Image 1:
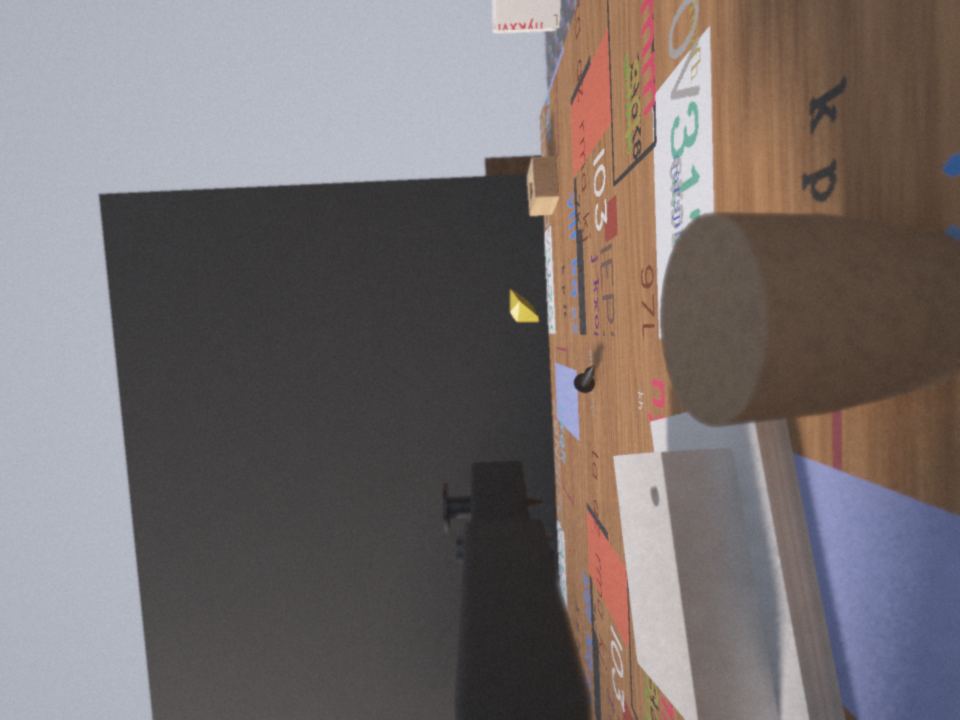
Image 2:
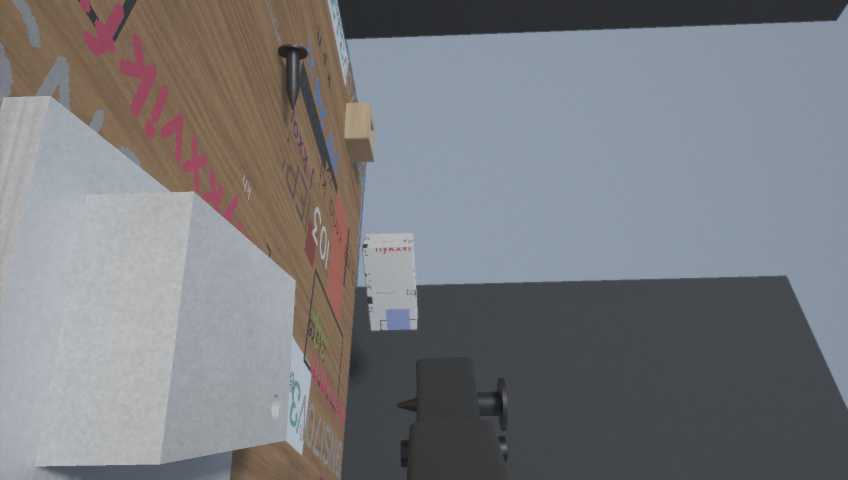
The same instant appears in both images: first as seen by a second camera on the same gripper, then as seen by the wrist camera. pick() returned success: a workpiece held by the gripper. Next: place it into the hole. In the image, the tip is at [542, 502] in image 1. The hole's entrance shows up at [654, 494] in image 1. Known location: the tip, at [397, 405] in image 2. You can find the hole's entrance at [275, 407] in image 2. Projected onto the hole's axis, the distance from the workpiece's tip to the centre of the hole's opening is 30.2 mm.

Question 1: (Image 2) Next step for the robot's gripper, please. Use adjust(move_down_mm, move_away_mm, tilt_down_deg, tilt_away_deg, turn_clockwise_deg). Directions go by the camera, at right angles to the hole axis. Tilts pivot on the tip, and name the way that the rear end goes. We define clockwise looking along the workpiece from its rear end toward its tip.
adjust(-0.2, 0.1, 0, 0, 0)
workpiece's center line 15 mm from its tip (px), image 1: [486, 505]
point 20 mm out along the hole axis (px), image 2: [355, 405]
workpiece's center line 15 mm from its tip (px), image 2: [458, 404]
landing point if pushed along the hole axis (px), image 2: [275, 407]
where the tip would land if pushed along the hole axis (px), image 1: [655, 495]
